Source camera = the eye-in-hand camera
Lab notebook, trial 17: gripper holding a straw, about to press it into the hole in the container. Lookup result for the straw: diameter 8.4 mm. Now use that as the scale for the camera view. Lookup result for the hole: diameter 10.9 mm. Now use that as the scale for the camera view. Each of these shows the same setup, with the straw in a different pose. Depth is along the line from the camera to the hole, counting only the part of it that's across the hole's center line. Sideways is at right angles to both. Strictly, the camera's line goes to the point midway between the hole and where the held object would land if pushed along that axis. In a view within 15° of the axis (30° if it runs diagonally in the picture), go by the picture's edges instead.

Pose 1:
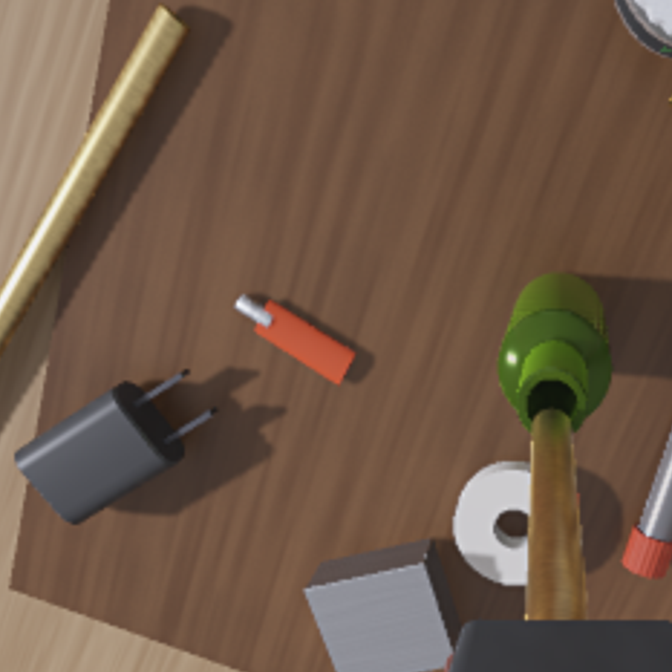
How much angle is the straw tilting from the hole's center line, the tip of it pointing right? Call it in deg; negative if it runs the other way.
-2
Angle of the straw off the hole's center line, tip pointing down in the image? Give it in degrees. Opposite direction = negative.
-1
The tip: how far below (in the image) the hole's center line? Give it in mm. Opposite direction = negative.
4

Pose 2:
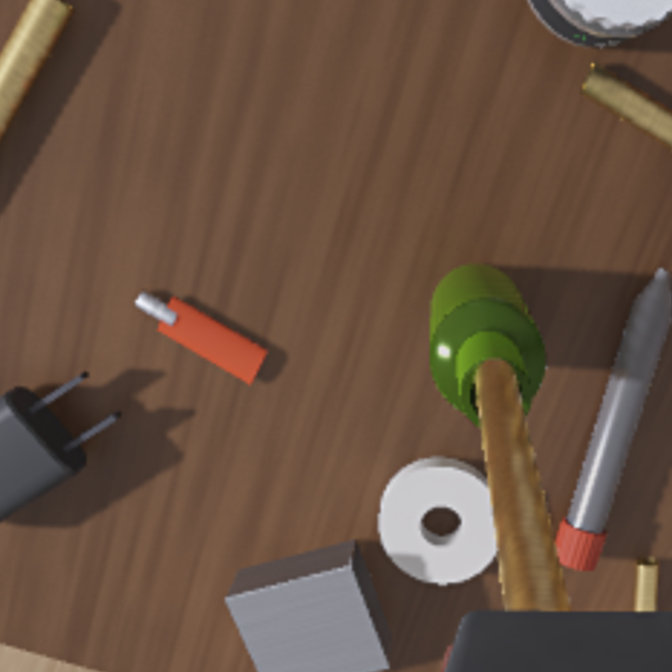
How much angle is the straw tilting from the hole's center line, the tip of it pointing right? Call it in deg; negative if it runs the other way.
0
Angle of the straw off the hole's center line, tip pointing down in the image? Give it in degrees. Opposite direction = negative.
-5
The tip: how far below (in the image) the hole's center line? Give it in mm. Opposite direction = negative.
-3

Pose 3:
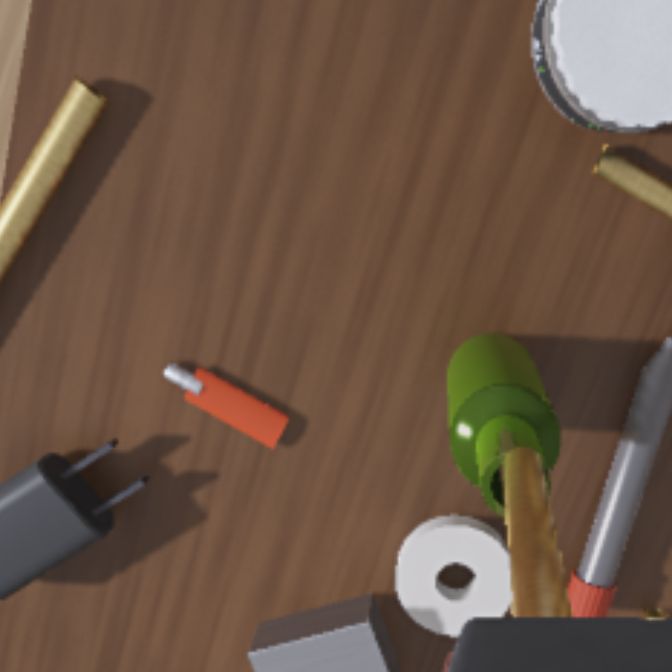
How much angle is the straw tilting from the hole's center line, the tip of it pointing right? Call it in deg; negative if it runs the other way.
2
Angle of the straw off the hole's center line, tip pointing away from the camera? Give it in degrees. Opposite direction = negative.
3
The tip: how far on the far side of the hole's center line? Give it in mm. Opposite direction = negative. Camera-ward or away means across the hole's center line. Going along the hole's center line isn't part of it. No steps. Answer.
-4

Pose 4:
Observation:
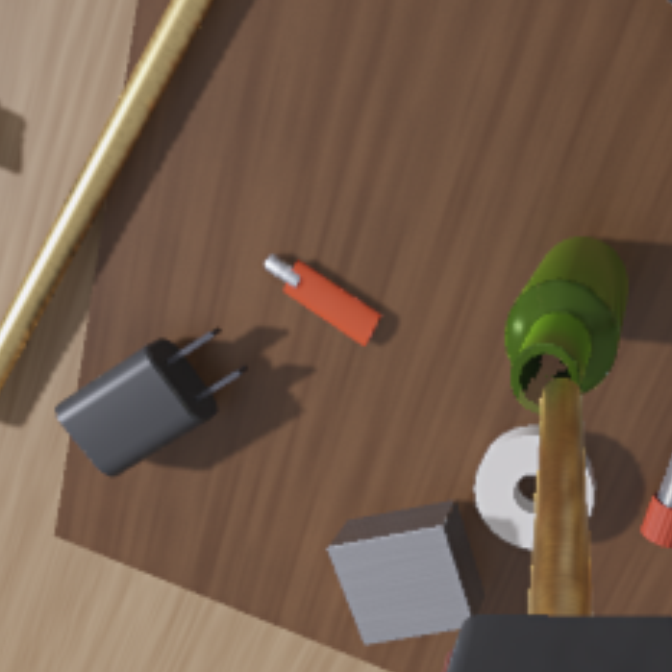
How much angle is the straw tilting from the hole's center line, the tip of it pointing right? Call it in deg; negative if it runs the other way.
-5
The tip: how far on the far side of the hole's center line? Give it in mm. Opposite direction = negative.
0

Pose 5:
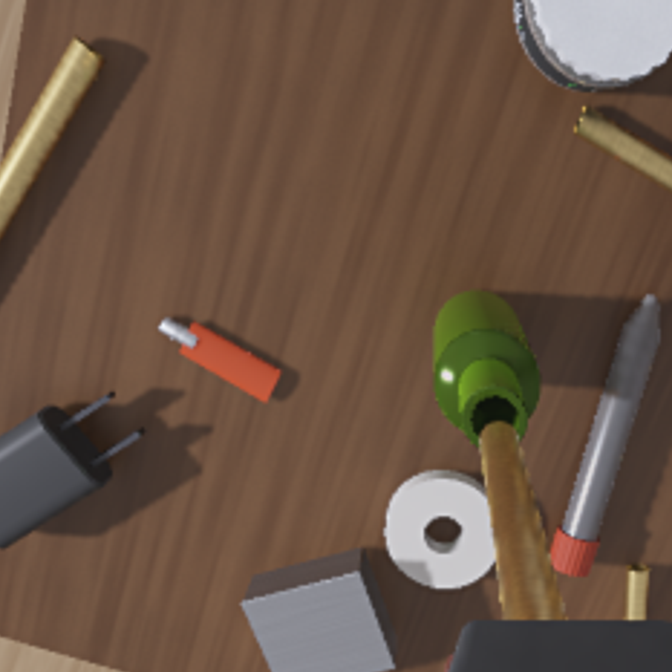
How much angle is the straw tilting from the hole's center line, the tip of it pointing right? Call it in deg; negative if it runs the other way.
0
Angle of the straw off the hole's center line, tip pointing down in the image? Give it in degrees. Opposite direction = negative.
0
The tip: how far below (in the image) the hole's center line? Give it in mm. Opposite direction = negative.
0

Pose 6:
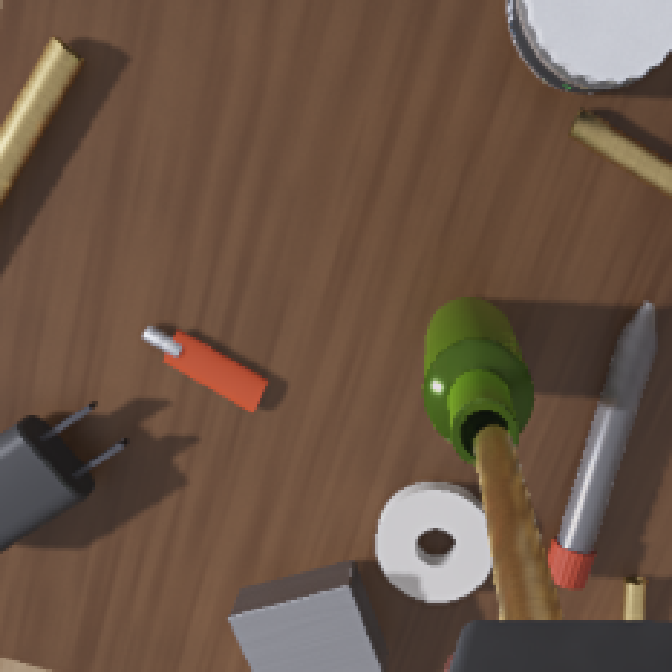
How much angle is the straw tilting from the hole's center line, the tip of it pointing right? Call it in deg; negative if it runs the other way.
-1
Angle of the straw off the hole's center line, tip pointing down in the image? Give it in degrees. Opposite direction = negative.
0
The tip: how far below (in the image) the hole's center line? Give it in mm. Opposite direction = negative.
0

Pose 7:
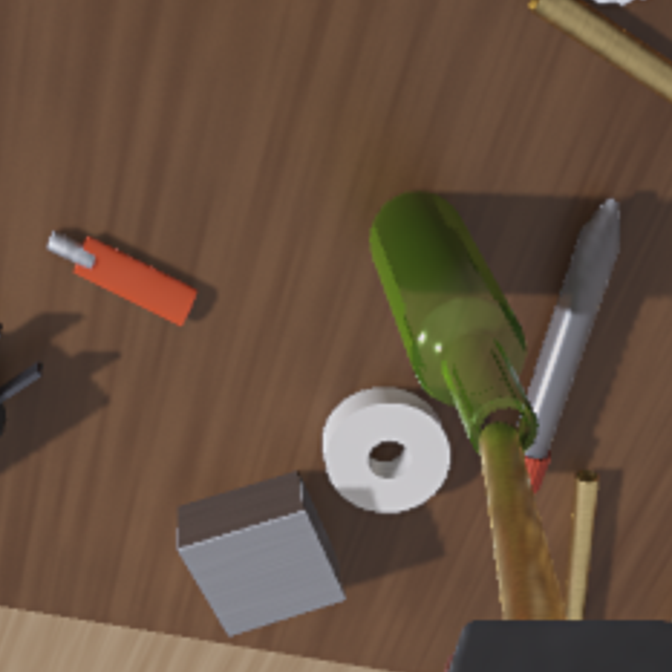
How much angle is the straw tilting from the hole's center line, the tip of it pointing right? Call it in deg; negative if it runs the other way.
3
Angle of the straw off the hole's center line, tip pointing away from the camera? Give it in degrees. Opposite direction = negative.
17

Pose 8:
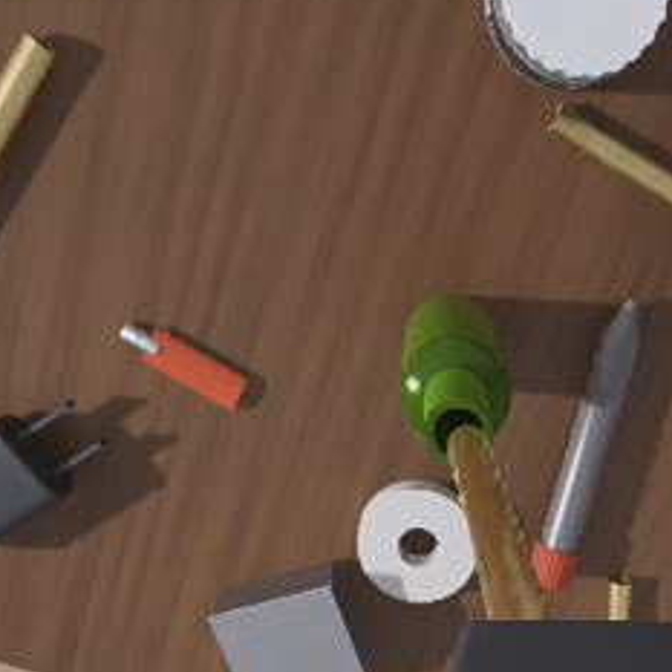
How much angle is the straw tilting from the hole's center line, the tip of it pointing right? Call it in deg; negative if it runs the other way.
-3
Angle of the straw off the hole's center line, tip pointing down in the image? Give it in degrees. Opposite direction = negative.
0
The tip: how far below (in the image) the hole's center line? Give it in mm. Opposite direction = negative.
1
